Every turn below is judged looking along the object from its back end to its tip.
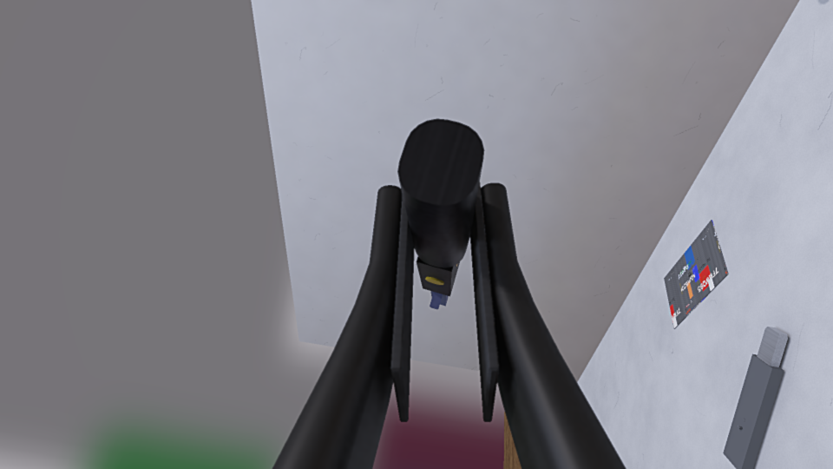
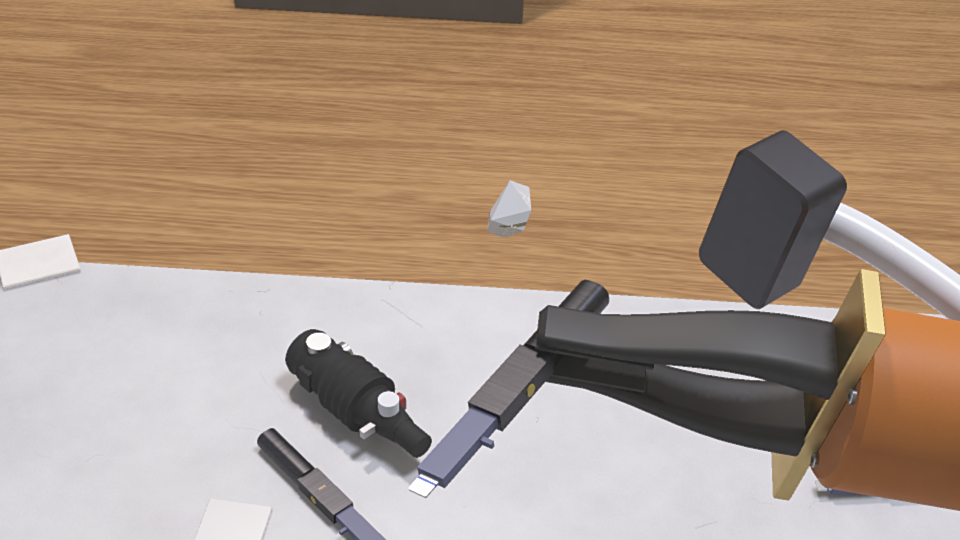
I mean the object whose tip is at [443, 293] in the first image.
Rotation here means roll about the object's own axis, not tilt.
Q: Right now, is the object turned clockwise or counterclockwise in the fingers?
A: clockwise
